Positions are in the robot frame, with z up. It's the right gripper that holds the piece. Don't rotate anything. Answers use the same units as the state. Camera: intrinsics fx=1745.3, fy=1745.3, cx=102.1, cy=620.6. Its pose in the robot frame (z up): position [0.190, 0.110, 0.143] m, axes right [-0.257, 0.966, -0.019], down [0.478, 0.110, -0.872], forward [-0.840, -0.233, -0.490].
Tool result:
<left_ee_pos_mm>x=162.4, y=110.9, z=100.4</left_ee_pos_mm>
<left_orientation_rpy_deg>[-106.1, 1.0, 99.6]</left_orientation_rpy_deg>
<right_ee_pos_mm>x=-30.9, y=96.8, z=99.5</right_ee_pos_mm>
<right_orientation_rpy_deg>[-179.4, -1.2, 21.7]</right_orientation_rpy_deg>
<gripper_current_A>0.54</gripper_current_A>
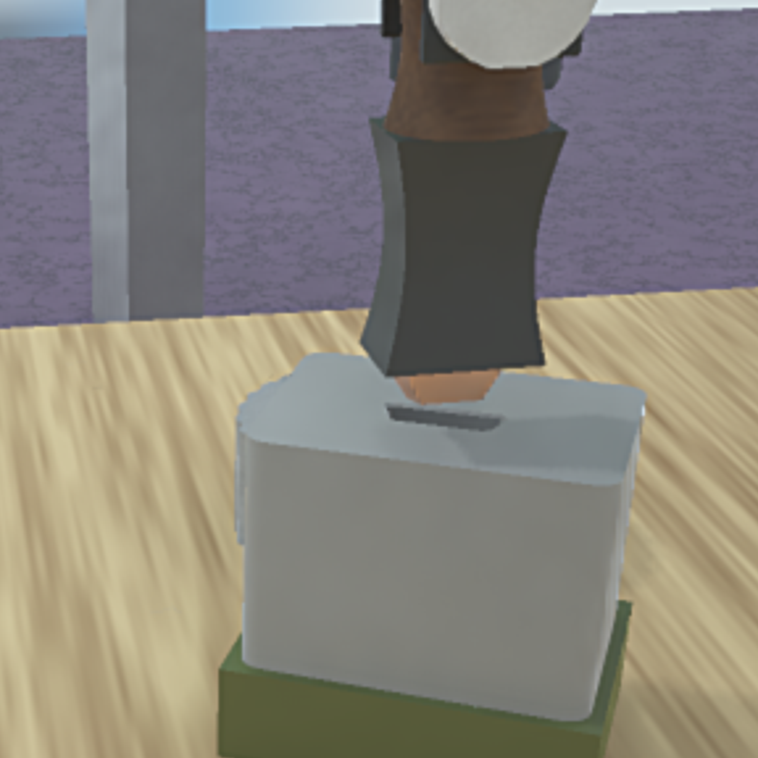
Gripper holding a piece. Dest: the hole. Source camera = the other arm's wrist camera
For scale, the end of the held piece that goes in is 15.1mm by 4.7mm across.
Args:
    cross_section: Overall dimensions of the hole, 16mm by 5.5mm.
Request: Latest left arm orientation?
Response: [-106.1, 1.0, 99.6]
